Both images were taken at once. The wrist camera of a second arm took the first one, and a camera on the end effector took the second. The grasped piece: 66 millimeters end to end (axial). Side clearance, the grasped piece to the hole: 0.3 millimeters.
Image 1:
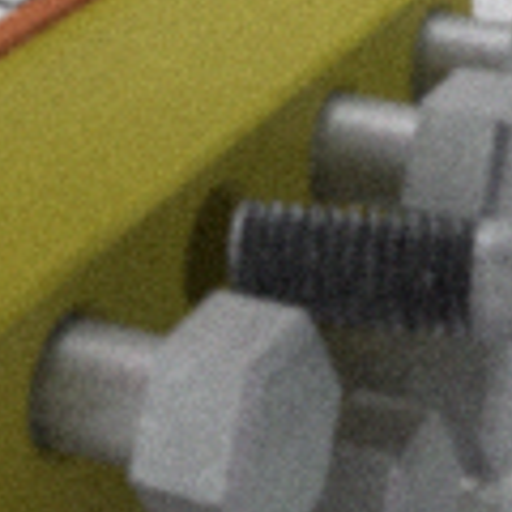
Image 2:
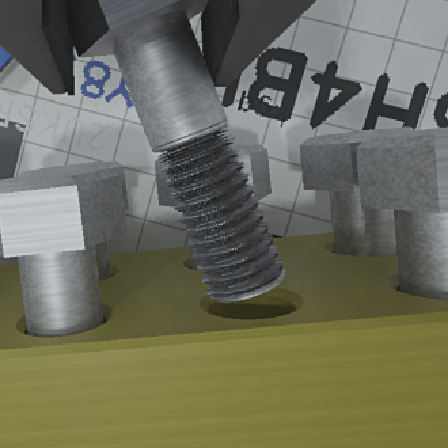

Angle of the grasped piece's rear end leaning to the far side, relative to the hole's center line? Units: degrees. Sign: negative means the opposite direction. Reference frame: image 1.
13.0

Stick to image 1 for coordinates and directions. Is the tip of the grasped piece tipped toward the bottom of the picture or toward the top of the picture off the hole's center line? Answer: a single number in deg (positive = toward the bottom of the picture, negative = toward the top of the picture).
7.3

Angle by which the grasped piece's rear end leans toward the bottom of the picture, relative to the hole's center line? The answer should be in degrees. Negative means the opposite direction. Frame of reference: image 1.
-7.3

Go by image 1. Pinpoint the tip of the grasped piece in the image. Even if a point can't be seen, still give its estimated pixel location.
(239, 257)

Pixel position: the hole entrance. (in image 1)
(219, 252)

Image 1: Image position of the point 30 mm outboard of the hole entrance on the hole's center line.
(431, 298)

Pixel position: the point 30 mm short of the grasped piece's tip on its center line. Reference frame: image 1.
(469, 277)

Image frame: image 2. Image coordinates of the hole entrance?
(249, 301)

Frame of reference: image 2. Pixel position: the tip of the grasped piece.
(247, 286)

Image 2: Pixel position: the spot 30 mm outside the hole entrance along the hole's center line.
(234, 148)

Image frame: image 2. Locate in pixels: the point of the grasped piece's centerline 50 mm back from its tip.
(154, 46)

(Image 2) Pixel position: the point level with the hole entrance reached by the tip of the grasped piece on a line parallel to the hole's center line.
(248, 300)

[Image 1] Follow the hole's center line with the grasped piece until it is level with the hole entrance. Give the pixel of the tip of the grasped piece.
(220, 253)
